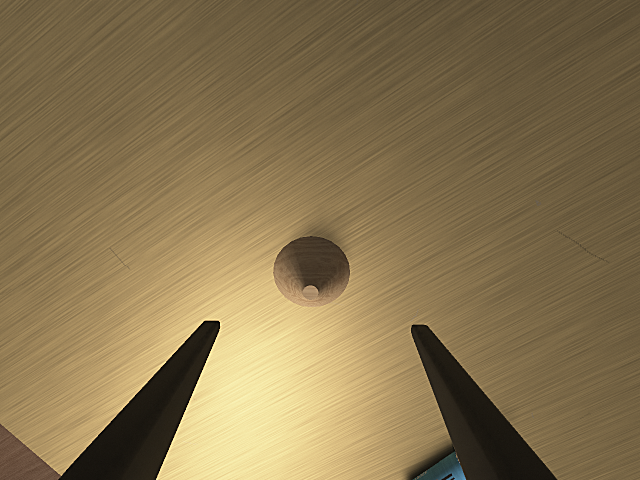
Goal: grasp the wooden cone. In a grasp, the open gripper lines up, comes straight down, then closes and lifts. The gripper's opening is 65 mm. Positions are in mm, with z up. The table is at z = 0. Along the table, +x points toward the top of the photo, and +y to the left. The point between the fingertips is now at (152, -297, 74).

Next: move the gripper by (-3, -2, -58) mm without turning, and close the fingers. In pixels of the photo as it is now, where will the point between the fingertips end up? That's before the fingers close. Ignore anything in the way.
(321, 268)

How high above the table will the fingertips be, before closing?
16 mm

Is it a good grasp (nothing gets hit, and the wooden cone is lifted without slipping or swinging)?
No
